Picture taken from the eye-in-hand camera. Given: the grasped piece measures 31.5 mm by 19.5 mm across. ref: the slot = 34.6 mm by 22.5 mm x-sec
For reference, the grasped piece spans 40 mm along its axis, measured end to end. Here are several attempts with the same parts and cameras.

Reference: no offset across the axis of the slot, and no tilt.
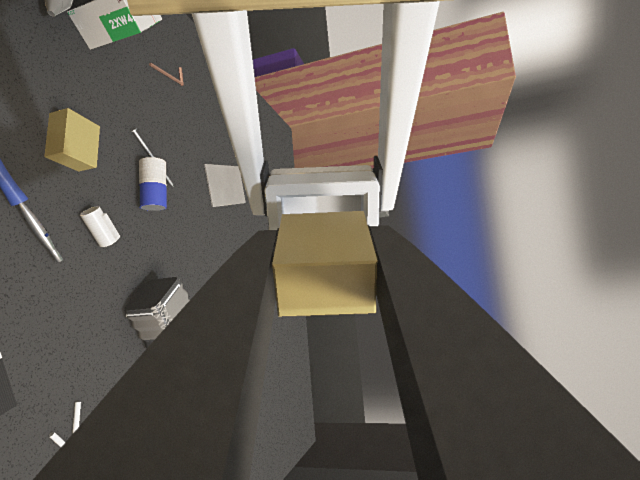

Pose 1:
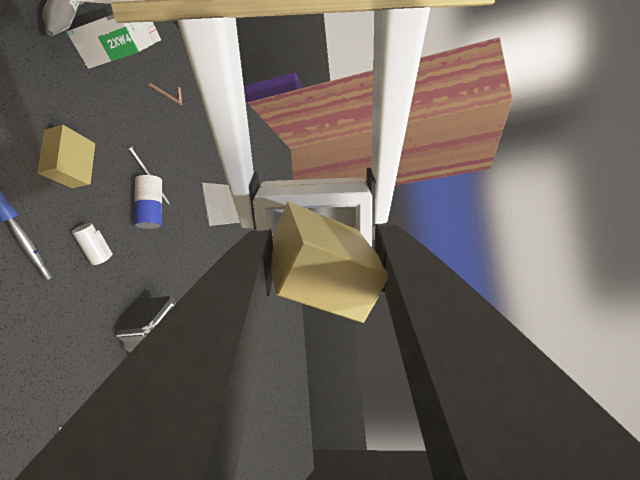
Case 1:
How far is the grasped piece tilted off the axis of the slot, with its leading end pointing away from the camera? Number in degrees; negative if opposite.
1
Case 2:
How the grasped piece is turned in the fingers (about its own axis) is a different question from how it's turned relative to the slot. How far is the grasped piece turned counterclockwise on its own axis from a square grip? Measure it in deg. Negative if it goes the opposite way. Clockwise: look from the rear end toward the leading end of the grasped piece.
-28
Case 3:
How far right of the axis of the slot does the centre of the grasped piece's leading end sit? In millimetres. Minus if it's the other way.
-0.3
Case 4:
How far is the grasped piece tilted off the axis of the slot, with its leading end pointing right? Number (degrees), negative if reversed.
-10
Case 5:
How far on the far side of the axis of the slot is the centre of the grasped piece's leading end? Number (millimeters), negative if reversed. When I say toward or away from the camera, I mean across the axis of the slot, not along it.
-0.9
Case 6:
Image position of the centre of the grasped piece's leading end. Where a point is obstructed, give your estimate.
(313, 236)
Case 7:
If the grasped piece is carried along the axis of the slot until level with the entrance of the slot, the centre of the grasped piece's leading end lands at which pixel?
(313, 233)

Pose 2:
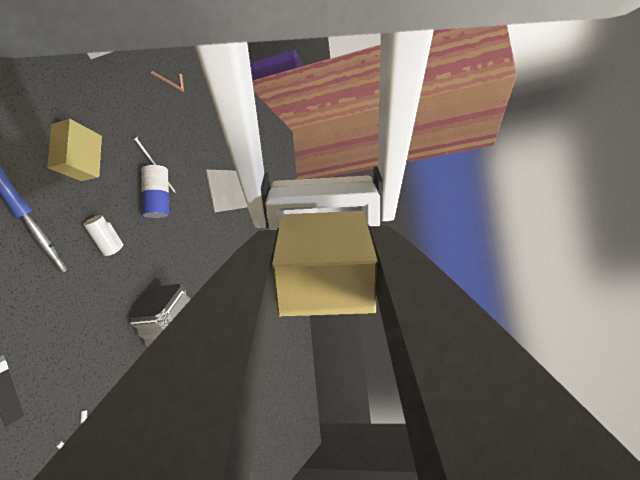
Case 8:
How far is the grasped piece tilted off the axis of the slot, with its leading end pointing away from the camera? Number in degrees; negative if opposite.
0
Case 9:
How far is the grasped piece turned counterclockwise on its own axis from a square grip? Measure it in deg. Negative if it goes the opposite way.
0
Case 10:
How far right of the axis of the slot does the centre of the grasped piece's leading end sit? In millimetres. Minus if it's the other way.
-0.3
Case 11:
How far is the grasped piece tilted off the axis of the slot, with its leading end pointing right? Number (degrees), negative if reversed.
0
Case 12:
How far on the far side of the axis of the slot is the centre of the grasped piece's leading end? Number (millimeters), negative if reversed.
-4.8
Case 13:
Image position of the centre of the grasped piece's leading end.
(323, 234)
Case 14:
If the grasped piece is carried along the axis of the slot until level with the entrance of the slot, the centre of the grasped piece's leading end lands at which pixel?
(323, 223)

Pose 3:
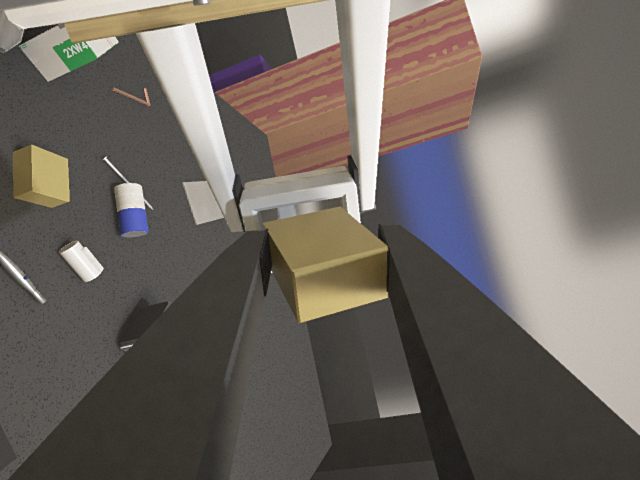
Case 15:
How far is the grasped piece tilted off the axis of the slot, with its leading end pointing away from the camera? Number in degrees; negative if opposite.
0
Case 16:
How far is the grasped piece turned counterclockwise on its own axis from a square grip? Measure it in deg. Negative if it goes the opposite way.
2
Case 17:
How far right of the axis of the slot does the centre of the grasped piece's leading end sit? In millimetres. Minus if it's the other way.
0.0
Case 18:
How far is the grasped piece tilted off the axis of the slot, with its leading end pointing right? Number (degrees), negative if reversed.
-15
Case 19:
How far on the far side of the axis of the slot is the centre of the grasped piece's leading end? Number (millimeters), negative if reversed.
-0.2
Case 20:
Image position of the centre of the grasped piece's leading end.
(304, 236)
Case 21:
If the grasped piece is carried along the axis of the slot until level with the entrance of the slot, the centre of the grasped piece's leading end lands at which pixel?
(303, 230)

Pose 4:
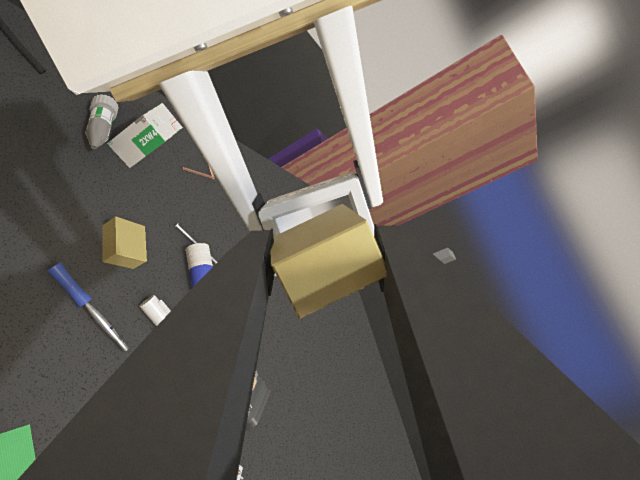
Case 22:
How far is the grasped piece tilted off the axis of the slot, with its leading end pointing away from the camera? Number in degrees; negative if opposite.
6
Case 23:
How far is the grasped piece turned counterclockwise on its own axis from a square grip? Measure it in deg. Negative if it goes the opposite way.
22
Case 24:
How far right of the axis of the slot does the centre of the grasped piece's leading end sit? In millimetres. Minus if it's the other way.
-0.3
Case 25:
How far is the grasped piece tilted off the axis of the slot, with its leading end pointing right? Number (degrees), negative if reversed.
-10
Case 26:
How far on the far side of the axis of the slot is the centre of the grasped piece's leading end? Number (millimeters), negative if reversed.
-0.5
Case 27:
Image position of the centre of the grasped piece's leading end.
(316, 242)
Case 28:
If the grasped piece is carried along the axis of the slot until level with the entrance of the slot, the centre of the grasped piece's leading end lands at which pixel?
(318, 230)
